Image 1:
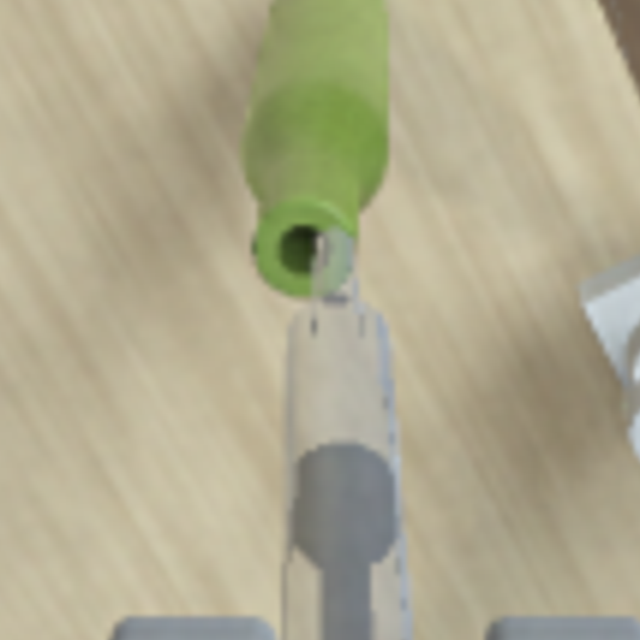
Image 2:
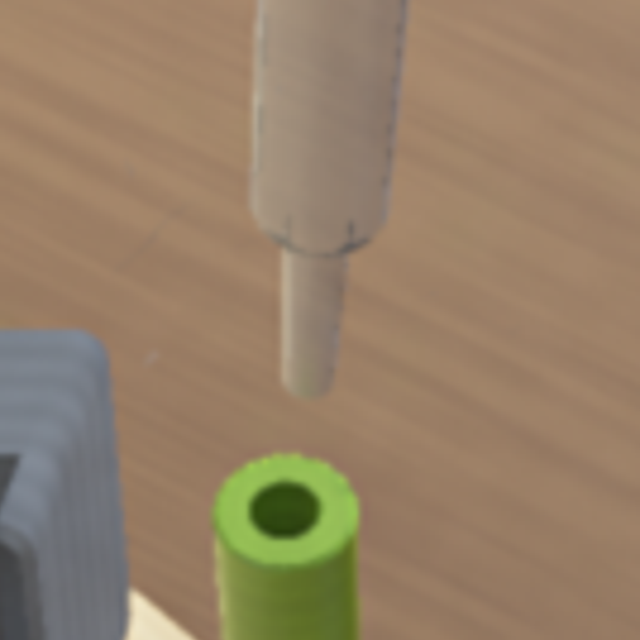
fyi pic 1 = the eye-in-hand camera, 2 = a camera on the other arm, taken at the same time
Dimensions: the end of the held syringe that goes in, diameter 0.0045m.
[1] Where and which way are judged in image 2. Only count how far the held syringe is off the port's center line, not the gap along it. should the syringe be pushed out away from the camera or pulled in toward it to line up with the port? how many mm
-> pulled in toward the camera, 4 mm
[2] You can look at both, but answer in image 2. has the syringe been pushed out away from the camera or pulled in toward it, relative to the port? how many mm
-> pushed out away from the camera, 4 mm
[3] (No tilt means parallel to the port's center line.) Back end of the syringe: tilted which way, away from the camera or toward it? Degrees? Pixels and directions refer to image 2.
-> Toward the camera, 5°
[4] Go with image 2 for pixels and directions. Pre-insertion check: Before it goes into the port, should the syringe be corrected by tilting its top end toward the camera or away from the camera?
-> Its top end should be tilted 5° away from the camera.
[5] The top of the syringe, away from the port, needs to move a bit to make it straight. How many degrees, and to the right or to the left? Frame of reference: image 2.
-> 3° to the left
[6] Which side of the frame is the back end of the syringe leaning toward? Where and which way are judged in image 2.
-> Right
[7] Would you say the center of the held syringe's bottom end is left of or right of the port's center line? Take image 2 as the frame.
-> right
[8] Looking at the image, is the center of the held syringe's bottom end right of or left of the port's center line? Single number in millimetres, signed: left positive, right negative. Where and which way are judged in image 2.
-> -2
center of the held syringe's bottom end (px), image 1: [334, 245]
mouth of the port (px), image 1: [304, 250]
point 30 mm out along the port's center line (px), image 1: [294, 349]
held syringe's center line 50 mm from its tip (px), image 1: [342, 500]
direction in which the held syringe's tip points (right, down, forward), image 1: [-0.03, -0.55, 0.84]
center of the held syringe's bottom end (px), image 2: [309, 378]
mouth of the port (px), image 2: [284, 510]
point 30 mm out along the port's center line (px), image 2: [270, 242]
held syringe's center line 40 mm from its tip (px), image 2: [332, 20]
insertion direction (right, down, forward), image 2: [-0.07, 0.62, 0.78]
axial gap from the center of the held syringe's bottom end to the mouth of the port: 10 mm
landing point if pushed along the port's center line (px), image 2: [312, 462]
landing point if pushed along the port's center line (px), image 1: [336, 216]
